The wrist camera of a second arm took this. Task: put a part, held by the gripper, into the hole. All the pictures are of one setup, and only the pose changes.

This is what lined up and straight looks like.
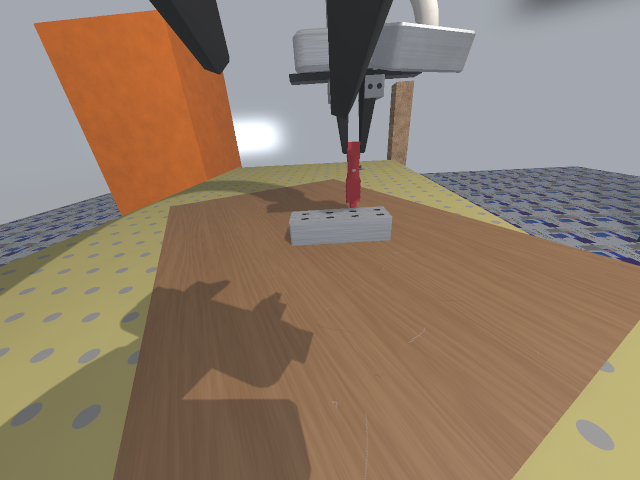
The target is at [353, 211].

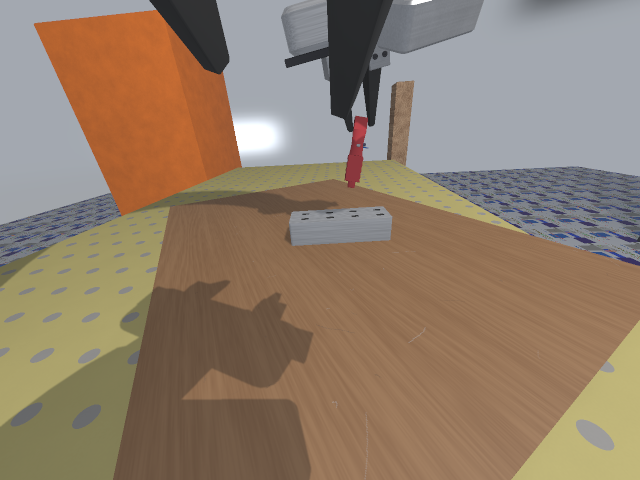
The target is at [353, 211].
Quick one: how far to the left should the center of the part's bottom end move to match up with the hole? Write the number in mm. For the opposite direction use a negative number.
-2.5

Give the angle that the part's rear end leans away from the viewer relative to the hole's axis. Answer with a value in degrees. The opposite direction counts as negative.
+15
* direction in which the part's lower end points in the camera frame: [-0.13, 0.97, 0.21]
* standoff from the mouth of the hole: 30.3 mm

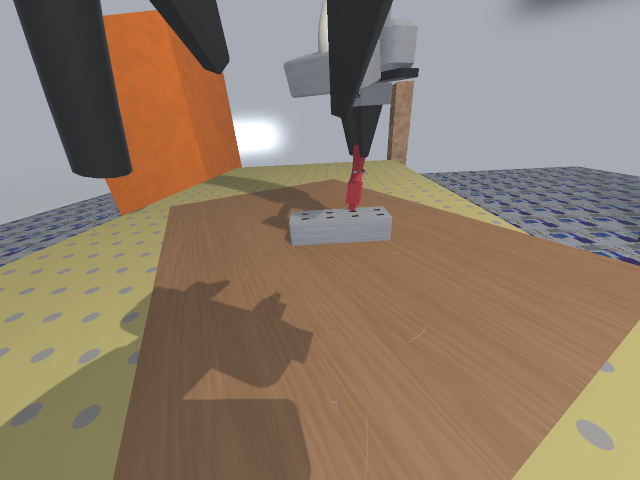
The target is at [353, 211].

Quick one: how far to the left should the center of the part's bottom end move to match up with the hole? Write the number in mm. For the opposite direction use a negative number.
-1.7

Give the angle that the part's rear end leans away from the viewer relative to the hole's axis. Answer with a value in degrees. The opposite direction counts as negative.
+9
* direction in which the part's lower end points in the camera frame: [-0.10, 0.95, 0.31]
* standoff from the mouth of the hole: 1.7 mm

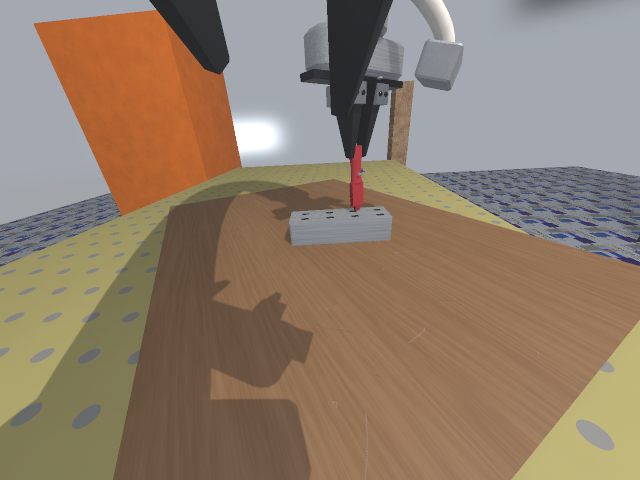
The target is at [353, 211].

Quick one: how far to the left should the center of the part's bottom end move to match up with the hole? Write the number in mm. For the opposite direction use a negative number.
+4.9

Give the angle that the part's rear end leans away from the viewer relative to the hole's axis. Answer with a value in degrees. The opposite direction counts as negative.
-3
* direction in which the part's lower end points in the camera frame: [0.10, 0.88, 0.47]
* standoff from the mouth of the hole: 0.4 mm

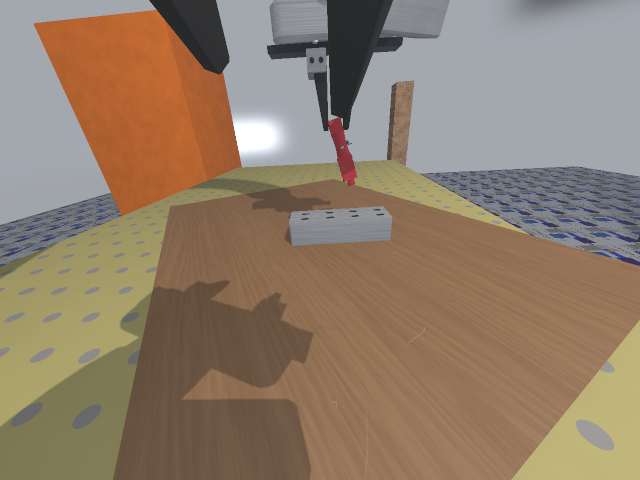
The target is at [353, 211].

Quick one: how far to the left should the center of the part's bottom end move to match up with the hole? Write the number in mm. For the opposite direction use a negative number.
-1.3

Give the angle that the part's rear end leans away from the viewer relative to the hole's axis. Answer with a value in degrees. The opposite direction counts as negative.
-2
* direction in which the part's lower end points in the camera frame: [0.32, 0.85, 0.42]
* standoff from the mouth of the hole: 29.7 mm

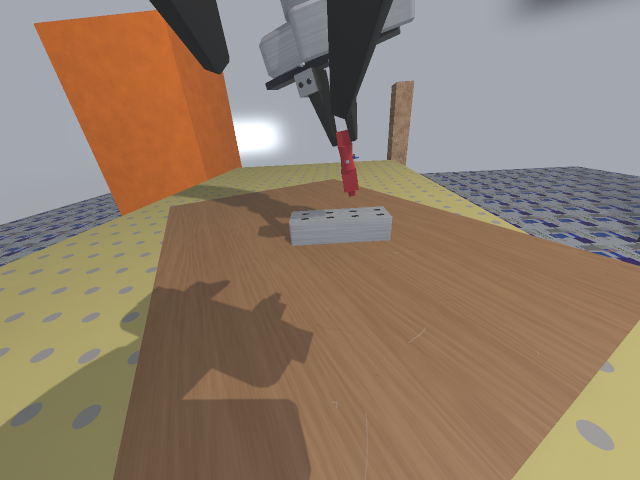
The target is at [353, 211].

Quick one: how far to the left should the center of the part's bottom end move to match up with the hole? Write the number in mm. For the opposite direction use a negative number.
-1.0

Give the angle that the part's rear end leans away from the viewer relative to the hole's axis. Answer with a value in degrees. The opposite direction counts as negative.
-17
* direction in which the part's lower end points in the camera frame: [0.22, 0.72, 0.66]
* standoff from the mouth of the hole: 19.1 mm

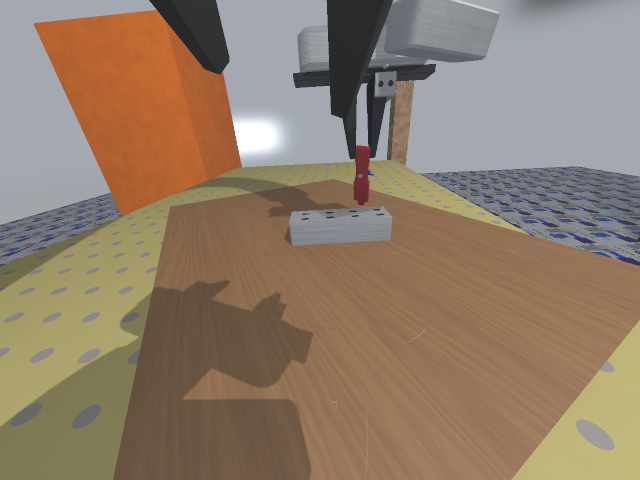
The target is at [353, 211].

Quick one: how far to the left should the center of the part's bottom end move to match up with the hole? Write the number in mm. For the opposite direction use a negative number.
+9.0

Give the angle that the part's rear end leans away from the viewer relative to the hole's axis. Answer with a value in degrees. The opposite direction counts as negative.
-26
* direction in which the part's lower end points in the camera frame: [0.11, 0.62, 0.78]
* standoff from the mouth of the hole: 8.2 mm

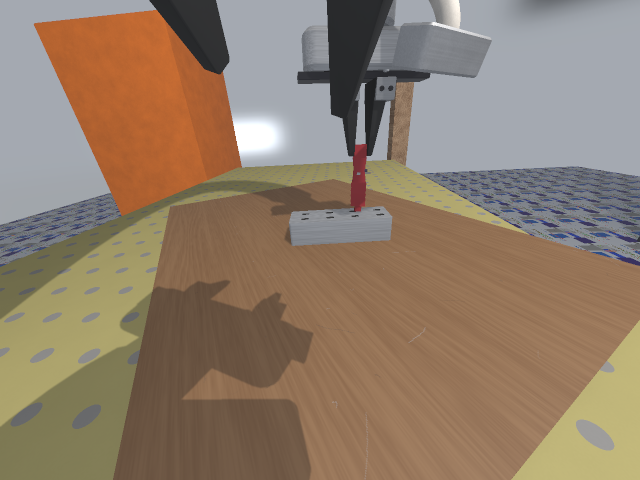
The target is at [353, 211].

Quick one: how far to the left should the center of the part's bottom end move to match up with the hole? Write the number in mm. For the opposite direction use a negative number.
+5.3

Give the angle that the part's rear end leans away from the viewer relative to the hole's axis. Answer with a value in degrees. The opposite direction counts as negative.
0
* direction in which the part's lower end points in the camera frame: [0.03, 0.90, 0.43]
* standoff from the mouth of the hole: 2.4 mm
